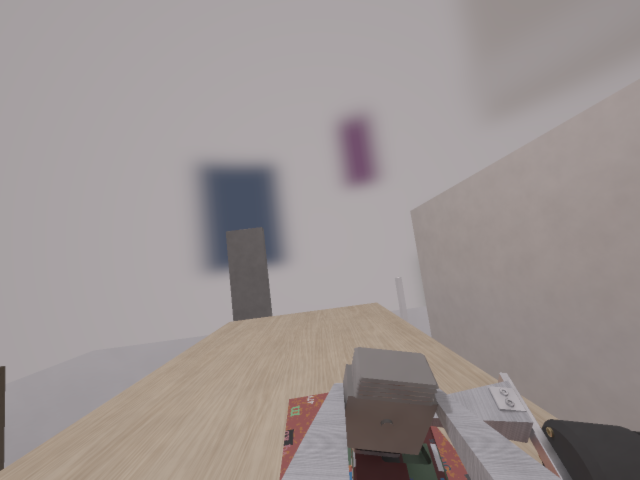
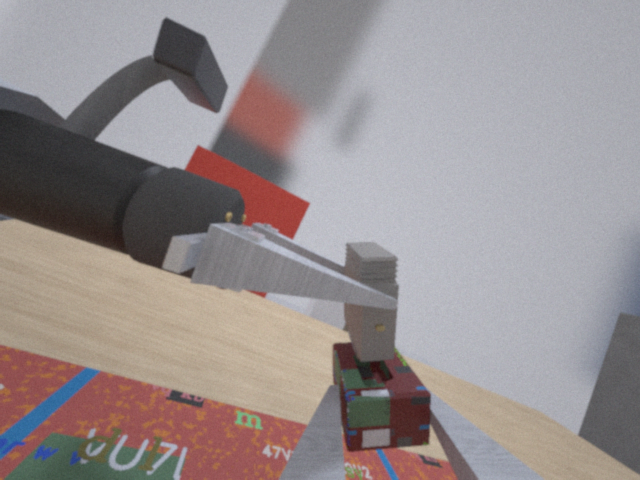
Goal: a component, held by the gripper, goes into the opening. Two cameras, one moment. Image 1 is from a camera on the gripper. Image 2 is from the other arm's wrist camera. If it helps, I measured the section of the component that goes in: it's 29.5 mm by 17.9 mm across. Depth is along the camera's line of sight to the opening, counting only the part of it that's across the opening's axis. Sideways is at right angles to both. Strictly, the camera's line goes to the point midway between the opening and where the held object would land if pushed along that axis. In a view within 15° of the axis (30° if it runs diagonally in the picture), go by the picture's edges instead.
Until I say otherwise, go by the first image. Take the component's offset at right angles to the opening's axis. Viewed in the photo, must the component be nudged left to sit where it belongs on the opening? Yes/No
No
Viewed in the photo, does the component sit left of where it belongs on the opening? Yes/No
Yes
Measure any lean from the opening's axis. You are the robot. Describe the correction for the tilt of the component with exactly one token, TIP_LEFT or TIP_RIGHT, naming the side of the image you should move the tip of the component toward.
TIP_RIGHT
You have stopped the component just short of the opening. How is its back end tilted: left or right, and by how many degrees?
Right, 7°
